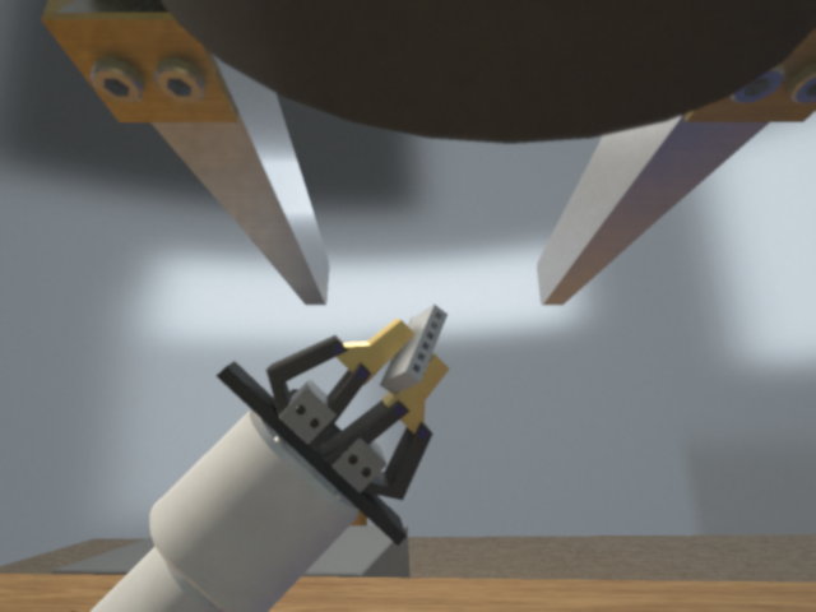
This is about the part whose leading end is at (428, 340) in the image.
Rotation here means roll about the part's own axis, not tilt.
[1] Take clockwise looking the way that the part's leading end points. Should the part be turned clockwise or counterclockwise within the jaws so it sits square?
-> counterclockwise
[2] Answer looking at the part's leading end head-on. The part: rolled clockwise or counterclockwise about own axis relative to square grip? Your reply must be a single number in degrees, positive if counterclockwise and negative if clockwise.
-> 12
